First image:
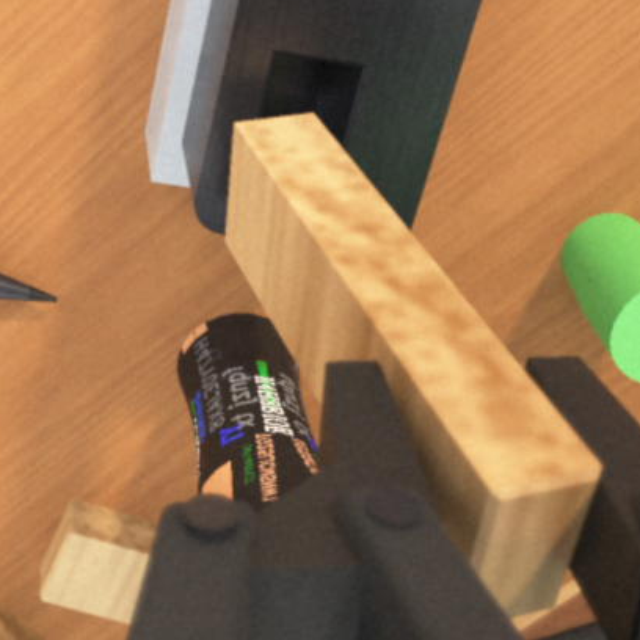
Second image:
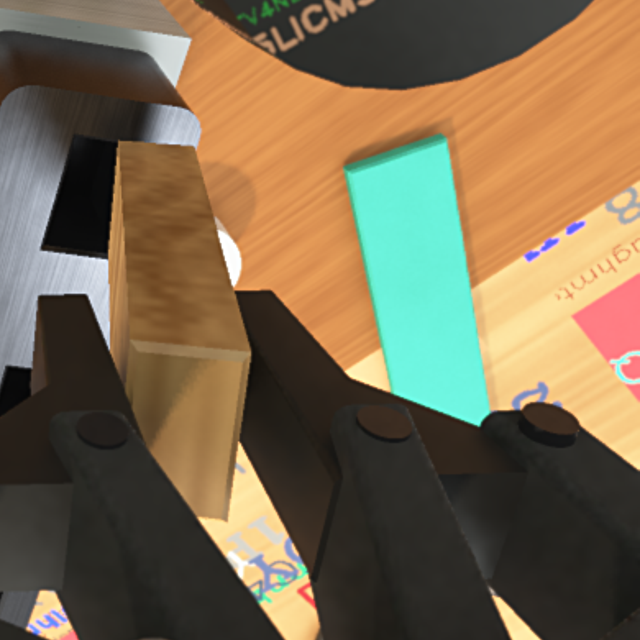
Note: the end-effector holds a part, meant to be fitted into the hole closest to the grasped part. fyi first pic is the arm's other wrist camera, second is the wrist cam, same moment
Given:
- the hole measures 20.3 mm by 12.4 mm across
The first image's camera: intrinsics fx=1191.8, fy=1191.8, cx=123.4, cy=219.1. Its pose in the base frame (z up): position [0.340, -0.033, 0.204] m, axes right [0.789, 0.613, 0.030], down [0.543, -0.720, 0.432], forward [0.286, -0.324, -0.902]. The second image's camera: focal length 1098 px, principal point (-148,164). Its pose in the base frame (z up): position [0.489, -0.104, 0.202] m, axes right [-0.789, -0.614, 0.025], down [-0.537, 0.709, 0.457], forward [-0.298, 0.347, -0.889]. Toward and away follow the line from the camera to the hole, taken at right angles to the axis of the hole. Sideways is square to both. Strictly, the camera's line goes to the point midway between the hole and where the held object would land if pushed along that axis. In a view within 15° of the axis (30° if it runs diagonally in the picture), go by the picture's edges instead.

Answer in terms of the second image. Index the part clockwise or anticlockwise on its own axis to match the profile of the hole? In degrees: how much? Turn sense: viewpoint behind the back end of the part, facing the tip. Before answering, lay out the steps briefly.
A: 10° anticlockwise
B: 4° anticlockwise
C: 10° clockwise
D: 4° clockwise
Across its tip, its midline runs from (118,198) to (182,203)
Matched to the hole, that would run from (119,192) to (180,208)
So it's rolled about 10° anticlockwise
=> C

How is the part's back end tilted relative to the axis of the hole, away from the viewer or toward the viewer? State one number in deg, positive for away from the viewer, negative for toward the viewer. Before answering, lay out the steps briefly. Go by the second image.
Tip at (149,200)
50 mm back along its center line: (169,352)
If it were straight, that would be at (266,413)
The difference has a component of 82.5 px toward the viewer
At about 6.83 px/mm, that's 82.5 / 6.83 = 12.1 mm
Its back end leans asin(12.1 / 50) = 14° that way, so its tip points away from the viewer
=> -14

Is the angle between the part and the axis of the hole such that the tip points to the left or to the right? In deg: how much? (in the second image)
Right, 8°

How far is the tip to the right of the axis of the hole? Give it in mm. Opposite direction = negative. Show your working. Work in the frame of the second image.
Tip at (149,200), hole at (97,199)
Gap along the axis ≈ 7.3 mm
Pushed straight in, it lands at (137,178)
Its miss has a component of 45.6 px to the right
Scale that way ≈ 6.33 px/mm
Offset = 45.6 / 6.33 = 7.2 mm
=> +7.2
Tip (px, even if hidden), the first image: (266,176)
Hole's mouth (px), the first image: (303,130)
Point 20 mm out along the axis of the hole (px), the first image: (329,188)
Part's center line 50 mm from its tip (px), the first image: (438,425)
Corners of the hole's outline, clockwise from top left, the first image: (277,55), (364,69), (328,201), (245,189)
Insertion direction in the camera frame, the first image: [-0.03, -0.43, 0.90]
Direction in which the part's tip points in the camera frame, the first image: [-0.26, -0.55, 0.80]
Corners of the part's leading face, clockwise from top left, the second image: (122,144), (188,148), (176,255), (113,250)
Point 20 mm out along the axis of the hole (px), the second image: (128,265)
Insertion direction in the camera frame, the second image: [-0.03, -0.46, 0.89]
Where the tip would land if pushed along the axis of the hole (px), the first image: (258,155)
